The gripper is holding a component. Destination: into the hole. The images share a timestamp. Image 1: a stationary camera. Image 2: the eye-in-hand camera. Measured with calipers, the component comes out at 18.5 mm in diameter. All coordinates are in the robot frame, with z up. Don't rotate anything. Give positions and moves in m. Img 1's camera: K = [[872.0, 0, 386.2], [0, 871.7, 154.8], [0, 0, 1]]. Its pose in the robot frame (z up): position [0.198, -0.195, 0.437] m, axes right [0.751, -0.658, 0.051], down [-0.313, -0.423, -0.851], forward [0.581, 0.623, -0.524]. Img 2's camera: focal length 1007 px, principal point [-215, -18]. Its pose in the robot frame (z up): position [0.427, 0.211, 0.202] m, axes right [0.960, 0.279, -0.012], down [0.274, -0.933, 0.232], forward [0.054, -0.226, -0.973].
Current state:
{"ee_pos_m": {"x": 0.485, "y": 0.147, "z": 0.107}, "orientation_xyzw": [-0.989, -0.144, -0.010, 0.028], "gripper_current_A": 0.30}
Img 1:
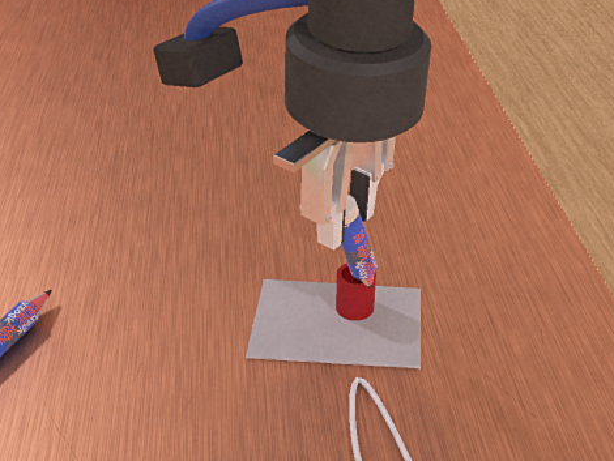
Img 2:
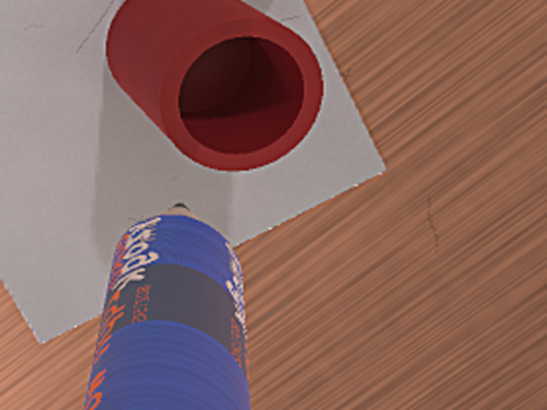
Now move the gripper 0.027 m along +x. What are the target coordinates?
{"x": 0.512, "y": 0.147, "z": 0.107}
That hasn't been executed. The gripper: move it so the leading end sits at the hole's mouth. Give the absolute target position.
{"x": 0.490, "y": 0.168, "z": 0.102}
